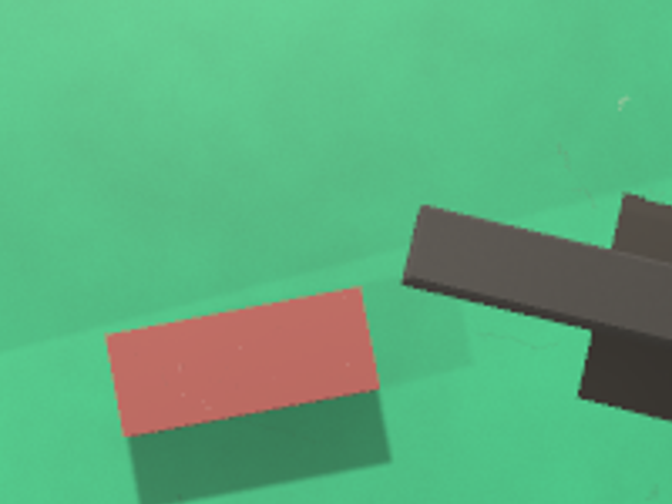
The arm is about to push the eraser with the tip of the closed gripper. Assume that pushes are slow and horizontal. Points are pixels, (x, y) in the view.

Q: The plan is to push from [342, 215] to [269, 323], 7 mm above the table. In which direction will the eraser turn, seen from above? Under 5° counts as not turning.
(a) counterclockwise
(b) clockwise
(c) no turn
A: b
